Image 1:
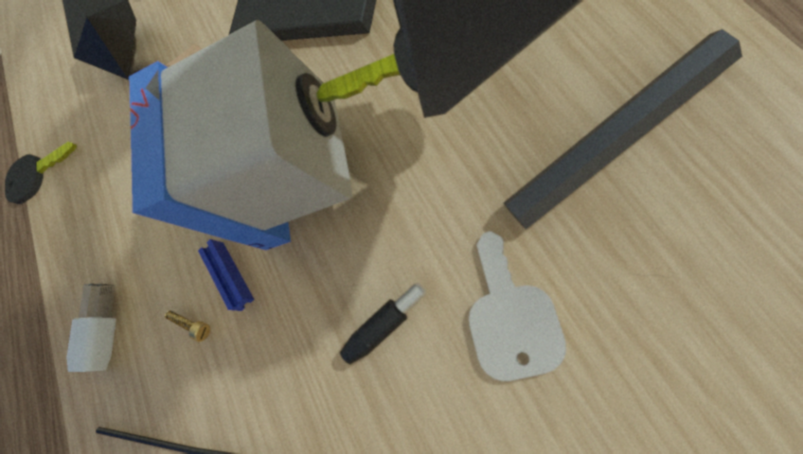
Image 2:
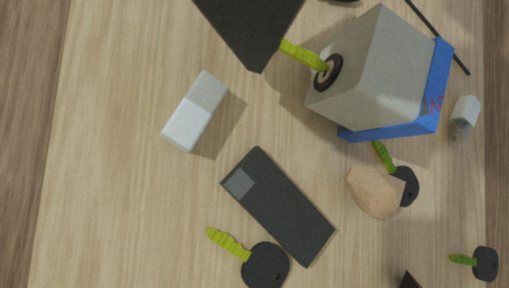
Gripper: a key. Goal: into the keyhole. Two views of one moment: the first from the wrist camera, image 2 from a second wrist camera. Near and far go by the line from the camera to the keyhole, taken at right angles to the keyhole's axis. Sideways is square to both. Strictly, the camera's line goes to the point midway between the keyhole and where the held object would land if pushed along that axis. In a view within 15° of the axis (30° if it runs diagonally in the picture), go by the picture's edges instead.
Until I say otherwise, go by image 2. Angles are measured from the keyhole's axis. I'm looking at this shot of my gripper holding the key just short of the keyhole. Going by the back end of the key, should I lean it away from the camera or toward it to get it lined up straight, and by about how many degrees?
Toward the camera, 2.3°

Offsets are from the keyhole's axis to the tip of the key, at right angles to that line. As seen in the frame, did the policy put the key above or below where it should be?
Above

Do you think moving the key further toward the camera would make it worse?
Yes

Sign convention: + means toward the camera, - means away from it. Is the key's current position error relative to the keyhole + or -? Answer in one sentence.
The error is +.

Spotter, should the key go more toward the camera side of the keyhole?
No
